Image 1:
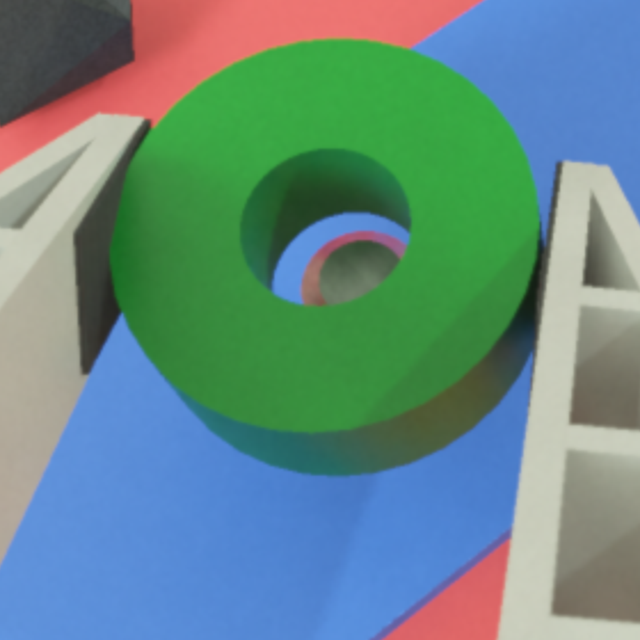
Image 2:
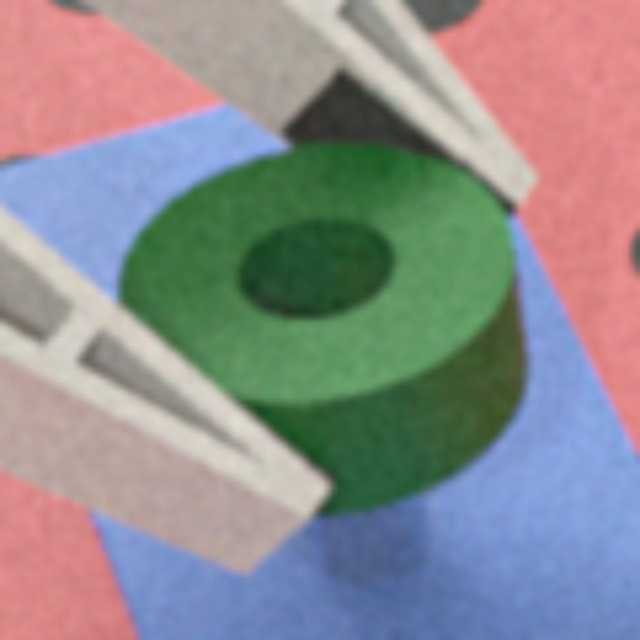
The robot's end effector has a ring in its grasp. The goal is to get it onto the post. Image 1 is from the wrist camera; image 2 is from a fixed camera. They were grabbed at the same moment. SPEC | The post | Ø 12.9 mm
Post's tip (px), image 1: (362, 278)
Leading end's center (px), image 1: (351, 285)
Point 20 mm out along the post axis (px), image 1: (347, 191)
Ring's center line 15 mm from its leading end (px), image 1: (327, 229)
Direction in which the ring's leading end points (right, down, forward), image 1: [-0.01, 0.39, 0.92]
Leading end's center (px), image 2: (336, 385)
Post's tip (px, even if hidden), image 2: (349, 407)
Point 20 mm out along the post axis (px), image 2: (329, 272)
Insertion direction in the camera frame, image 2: [-0.01, 0.72, 0.69]
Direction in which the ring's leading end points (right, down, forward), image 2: [0.02, 0.78, 0.63]
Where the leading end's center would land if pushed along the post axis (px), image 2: (338, 398)
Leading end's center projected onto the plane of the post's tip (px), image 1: (352, 293)

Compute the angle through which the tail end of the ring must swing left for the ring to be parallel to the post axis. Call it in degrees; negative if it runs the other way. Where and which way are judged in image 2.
-1

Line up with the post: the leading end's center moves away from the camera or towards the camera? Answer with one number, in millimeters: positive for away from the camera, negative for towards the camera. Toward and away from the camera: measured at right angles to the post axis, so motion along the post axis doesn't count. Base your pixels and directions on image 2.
-1.6

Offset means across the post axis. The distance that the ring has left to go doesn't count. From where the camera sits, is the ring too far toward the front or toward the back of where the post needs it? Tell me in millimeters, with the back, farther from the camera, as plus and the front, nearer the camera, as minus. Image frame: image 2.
+1.6 mm

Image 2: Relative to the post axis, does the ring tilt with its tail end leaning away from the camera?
Yes

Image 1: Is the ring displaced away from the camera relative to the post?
No
